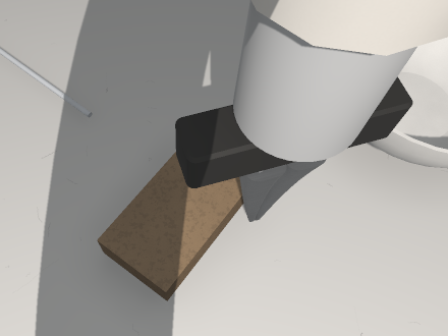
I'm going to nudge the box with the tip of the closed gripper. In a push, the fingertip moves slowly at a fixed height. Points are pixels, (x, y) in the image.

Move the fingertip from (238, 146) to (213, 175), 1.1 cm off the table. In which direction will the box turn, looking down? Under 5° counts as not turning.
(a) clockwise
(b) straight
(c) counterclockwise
b
